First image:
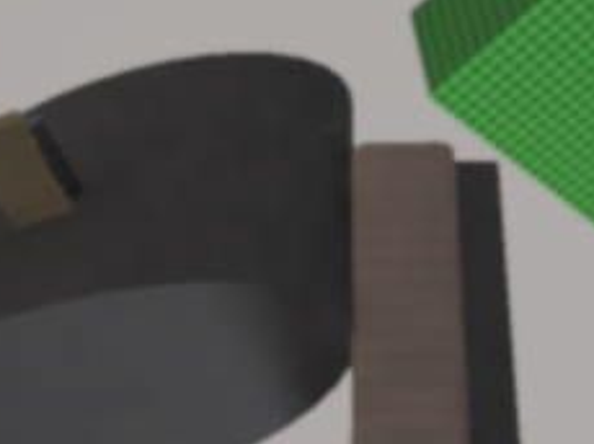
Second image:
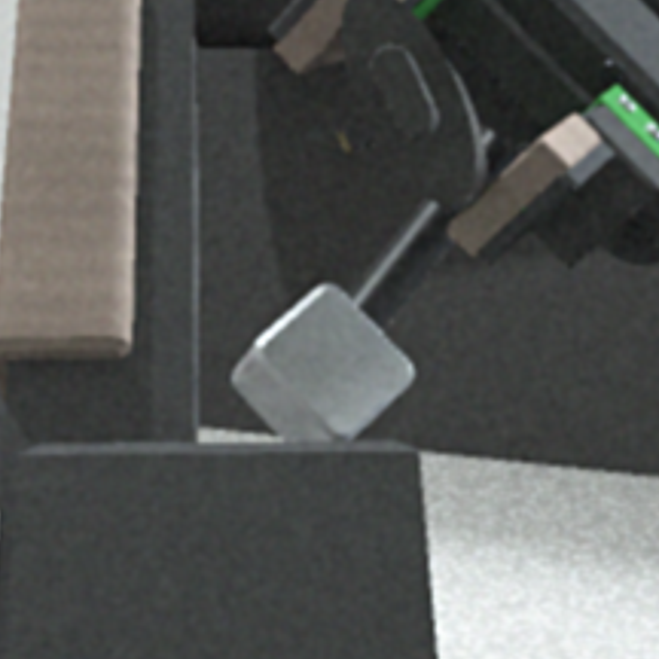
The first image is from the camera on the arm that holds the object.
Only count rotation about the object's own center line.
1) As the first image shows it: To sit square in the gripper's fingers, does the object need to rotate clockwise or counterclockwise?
Clockwise
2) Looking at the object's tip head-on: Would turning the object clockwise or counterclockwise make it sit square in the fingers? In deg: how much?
Counterclockwise, 18.6°
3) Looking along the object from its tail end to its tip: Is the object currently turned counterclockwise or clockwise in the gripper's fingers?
Counterclockwise
